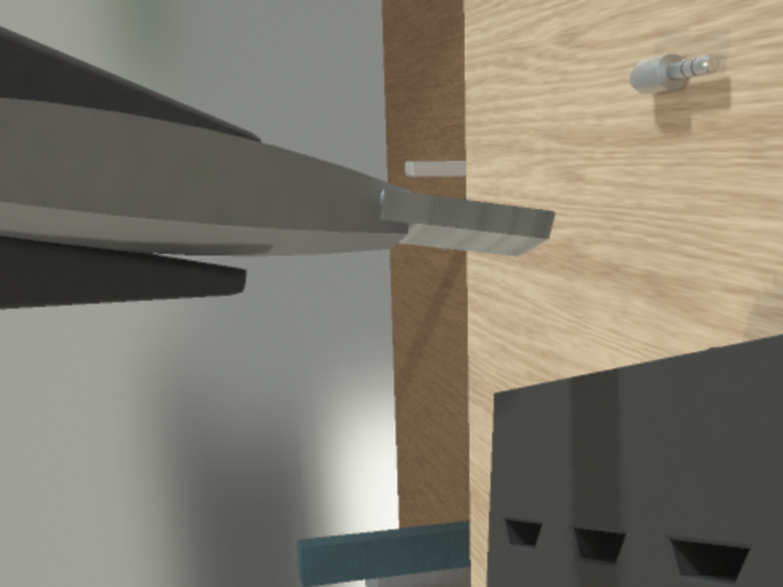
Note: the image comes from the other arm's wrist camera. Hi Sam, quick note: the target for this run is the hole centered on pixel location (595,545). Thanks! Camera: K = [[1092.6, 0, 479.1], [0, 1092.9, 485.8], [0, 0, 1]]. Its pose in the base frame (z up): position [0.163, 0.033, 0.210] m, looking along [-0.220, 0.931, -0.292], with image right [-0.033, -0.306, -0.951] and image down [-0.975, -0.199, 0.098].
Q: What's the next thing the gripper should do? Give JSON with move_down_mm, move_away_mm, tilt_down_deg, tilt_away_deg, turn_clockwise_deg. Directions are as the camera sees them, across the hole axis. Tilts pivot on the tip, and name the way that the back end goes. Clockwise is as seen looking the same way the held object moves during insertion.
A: {"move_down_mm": 30.3, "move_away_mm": -7.1, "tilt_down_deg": 0, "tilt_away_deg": 0, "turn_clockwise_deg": 1}
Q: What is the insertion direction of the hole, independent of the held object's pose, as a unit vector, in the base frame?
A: [-0.14, 0.00, -0.99]
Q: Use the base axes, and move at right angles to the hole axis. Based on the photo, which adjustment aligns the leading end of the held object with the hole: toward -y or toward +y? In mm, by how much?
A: 9.7 mm -y
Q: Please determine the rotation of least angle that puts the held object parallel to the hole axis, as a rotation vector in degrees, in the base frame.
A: [0, 0, 0]
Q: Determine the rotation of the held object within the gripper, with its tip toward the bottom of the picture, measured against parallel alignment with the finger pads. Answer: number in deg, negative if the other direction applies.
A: -1.6
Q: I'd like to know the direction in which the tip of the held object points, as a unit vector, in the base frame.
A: [-0.14, 0.00, -0.99]
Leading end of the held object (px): (534, 236)
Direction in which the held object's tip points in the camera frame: [0.95, 0.04, 0.32]
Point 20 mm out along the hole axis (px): (400, 540)
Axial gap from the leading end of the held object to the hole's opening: 6.2 mm
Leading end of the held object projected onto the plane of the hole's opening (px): (590, 243)
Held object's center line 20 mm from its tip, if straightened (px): (339, 213)
